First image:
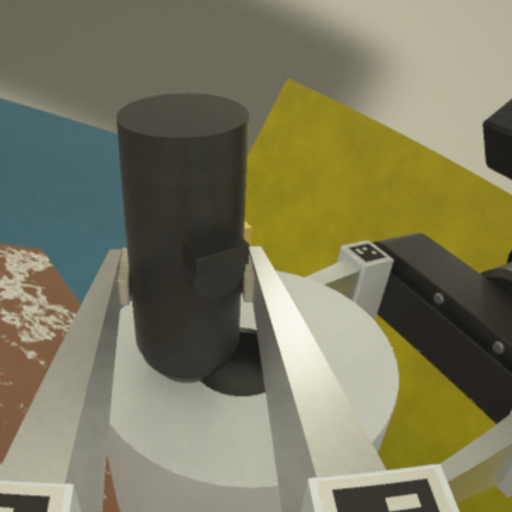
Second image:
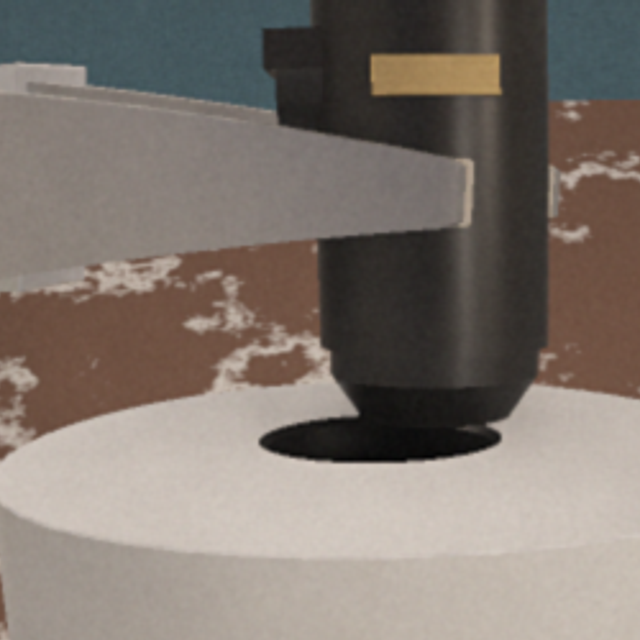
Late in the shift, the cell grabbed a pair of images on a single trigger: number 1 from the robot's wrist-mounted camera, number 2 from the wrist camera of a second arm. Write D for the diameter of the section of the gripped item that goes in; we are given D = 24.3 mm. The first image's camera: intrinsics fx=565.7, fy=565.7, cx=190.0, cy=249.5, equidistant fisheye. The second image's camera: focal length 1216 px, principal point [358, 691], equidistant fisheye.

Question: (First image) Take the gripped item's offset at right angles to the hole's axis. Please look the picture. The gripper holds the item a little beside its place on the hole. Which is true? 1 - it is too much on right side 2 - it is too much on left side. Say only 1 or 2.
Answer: 2
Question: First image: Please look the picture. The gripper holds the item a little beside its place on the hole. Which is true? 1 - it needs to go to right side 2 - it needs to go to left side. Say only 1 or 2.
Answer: 1
